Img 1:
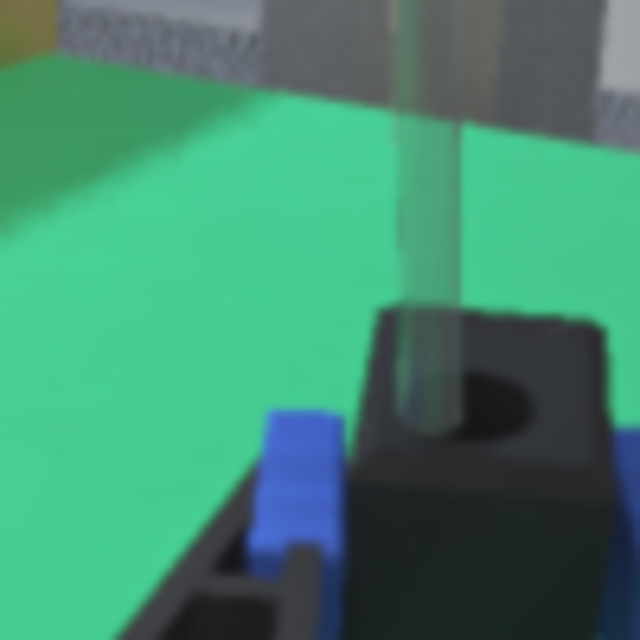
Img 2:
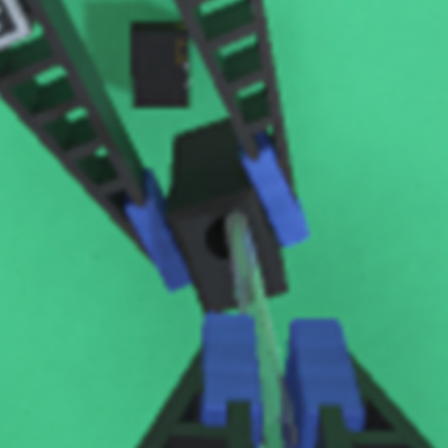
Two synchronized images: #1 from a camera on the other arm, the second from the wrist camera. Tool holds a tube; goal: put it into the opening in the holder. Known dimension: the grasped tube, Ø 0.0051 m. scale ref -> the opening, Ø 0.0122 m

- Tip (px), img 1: (431, 415)
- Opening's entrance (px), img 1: (469, 405)
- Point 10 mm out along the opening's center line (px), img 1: (478, 305)
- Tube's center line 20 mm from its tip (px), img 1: (429, 222)
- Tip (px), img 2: (236, 222)
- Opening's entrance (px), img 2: (228, 238)
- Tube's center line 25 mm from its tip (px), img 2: (240, 244)
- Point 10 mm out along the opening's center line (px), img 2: (229, 253)
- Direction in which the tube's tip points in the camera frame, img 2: [0.05, -0.06, 1.00]
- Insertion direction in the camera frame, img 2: [0.06, -0.23, 0.97]
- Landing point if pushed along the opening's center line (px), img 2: (235, 221)
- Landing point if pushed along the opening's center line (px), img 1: (430, 425)
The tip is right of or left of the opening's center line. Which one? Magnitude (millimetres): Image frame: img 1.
3 mm left
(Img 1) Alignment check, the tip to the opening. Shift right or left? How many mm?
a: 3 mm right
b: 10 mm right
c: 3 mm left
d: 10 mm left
a
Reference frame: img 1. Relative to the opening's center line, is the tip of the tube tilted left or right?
Right
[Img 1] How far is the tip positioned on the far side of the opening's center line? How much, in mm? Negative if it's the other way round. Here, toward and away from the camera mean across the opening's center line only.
-4
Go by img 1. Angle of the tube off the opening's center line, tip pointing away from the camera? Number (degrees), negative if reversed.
9
